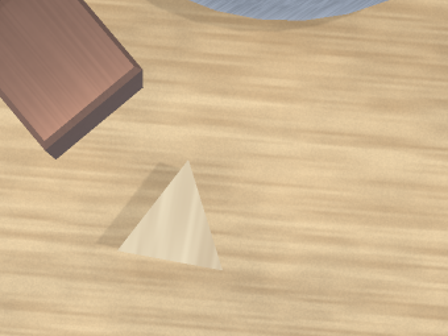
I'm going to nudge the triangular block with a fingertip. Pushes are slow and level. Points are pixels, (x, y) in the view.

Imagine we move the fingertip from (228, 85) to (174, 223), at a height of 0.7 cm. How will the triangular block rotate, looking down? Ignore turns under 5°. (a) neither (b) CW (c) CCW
c
